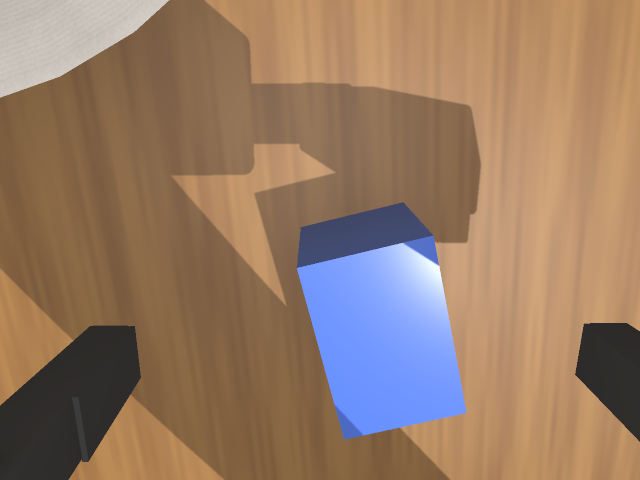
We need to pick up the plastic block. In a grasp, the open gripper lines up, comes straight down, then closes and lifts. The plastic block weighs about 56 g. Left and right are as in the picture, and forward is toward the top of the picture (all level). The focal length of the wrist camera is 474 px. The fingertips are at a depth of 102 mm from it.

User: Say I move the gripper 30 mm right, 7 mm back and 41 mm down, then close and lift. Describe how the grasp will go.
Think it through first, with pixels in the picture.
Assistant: Open fingertips: [288, 303] and [599, 301]
Their height above the table: 12 mm
Way in: clear.
The fingers overlap it by 27 mm from their tips.
Width at the pads: 32 mm
Once gripped, the pads press on it head-on.
Weight: about 56 g
Center of mass: [376, 311], 1 mm horizontally from the middle of where it's gripped
The pads can hold that.
Answer: It's held firmly, and lifts cleanly.
